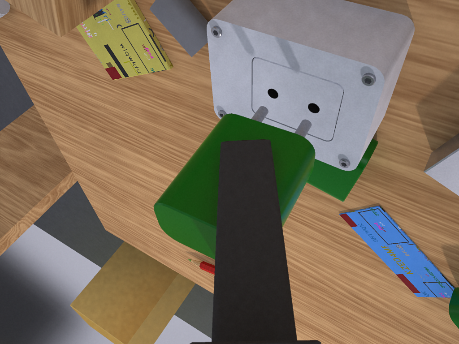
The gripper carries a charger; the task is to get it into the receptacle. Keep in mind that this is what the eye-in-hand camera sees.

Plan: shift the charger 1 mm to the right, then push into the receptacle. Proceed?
Not yet. That move goes the wrong way. Tilt the charger's tail end 2.6° to the left, pivoting on its tip. Shift the charger 1 mm to the left. Then guide it straight in.

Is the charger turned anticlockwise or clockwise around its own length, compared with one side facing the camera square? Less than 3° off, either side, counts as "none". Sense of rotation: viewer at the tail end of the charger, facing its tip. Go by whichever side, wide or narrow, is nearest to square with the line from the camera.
anticlockwise

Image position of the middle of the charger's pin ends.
[285, 116]

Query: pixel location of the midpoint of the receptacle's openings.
[292, 100]

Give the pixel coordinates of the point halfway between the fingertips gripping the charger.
[246, 168]

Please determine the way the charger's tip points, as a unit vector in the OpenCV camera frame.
[0.49, -0.70, 0.53]

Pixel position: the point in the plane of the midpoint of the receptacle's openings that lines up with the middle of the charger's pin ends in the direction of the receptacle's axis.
[295, 101]
